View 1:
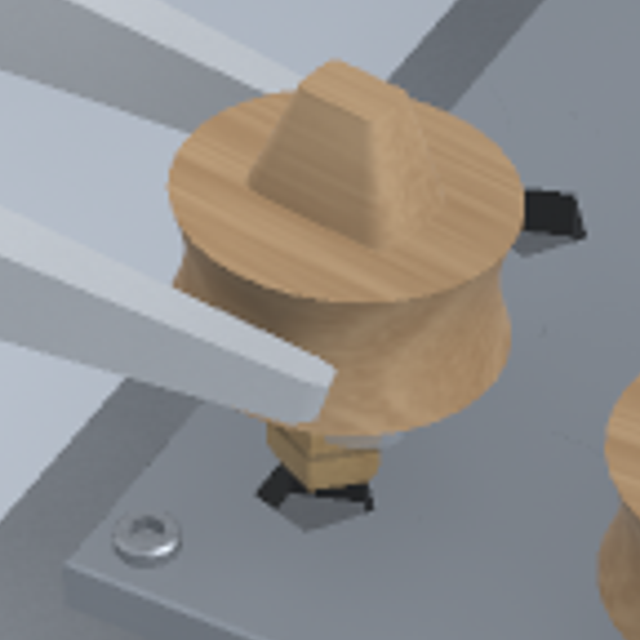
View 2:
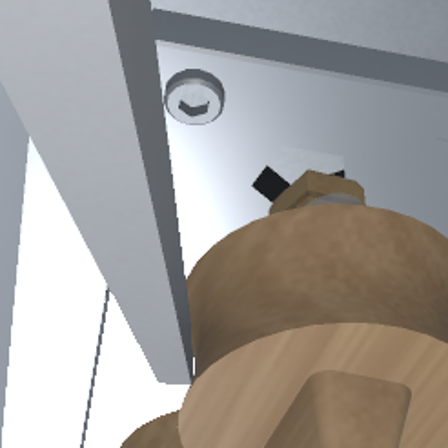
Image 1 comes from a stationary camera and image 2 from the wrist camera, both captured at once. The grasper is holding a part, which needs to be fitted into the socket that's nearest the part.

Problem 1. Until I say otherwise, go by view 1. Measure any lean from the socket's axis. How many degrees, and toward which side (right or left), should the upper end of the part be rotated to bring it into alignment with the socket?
3° to the left
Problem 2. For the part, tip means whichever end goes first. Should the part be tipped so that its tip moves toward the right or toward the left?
Its tip should move toward the right.
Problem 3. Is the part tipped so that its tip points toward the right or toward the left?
Its tip points toward the left.
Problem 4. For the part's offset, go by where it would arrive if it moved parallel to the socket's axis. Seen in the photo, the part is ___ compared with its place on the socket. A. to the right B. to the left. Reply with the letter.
A
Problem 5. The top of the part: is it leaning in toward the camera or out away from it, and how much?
Out away from the camera, 2 degrees
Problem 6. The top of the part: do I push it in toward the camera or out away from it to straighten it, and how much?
In toward the camera, 2 degrees
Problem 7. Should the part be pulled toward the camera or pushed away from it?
pulled
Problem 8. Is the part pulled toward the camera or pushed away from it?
pushed
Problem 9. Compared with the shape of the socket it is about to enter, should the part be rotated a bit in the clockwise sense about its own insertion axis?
No
